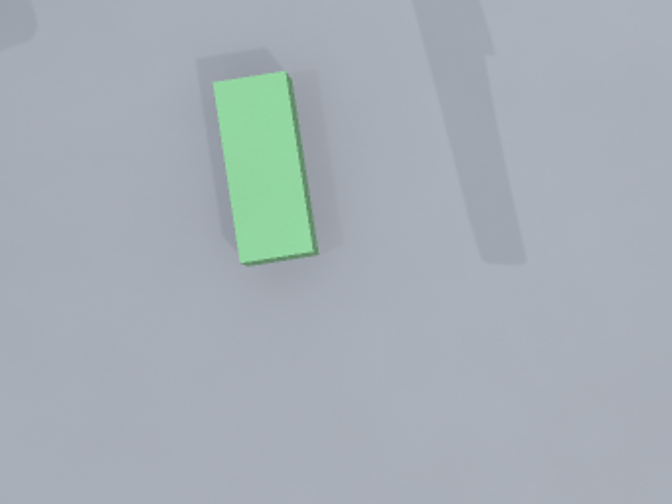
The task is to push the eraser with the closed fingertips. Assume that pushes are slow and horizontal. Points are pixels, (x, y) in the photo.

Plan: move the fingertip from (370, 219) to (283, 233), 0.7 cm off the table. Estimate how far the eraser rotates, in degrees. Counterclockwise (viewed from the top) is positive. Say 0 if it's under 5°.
-22
